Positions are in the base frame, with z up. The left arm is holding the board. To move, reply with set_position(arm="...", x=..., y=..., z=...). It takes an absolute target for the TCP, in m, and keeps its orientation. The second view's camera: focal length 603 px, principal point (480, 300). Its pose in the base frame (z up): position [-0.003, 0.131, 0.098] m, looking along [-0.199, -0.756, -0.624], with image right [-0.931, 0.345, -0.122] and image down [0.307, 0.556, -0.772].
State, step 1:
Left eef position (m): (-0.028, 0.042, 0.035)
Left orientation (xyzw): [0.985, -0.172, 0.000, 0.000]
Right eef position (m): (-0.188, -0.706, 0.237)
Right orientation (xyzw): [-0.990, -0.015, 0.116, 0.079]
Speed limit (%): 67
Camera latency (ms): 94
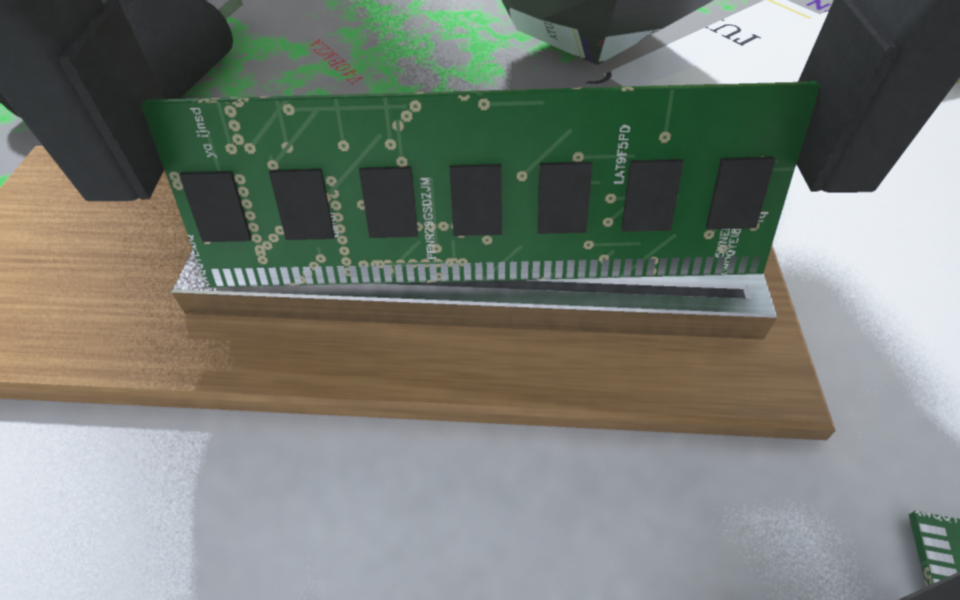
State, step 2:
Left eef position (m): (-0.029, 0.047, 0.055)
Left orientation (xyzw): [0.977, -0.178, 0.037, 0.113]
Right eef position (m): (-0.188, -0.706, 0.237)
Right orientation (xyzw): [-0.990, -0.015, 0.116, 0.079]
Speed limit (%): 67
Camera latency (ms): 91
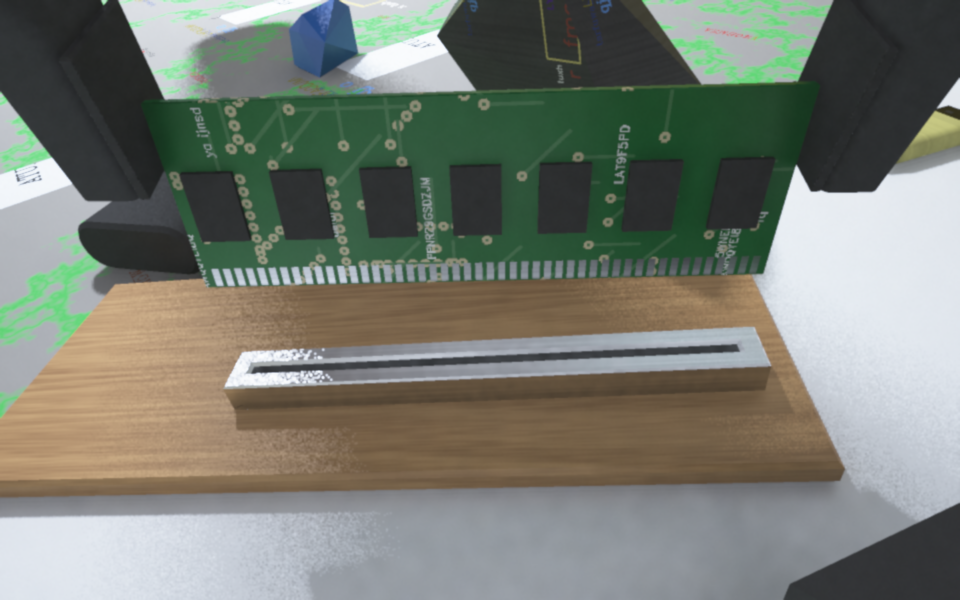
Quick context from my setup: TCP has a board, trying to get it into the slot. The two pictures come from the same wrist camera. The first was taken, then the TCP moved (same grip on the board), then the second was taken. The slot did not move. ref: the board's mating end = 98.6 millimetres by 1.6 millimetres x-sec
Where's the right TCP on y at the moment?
-0.706
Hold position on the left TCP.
set_position(arm="left", x=-0.029, y=0.047, z=0.055)
